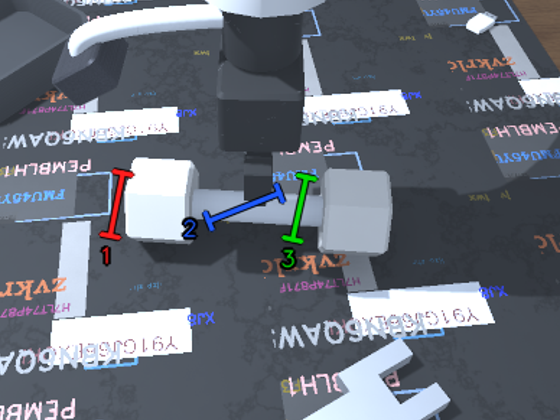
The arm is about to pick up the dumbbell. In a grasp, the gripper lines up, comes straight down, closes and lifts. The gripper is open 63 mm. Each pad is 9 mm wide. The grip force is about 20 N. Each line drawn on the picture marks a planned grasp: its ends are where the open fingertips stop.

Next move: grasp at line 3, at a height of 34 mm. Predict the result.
It slips out of the fingers as they lift.
